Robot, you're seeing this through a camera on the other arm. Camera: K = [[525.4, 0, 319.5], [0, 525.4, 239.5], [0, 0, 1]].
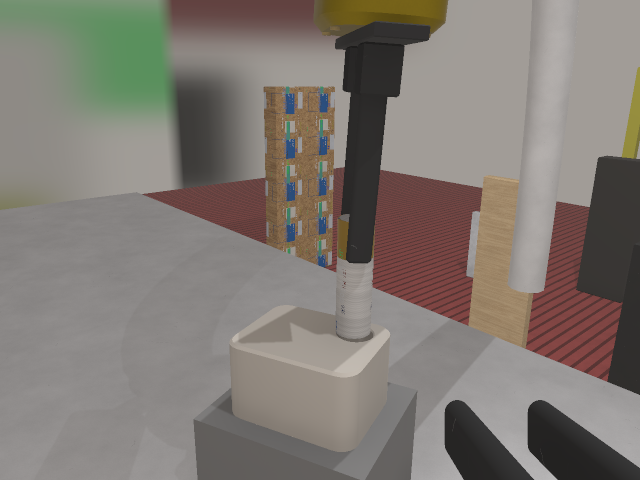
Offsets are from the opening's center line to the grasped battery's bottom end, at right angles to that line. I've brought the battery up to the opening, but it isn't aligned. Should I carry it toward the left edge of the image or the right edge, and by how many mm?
The right edge, 1.4 mm
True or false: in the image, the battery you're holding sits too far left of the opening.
True
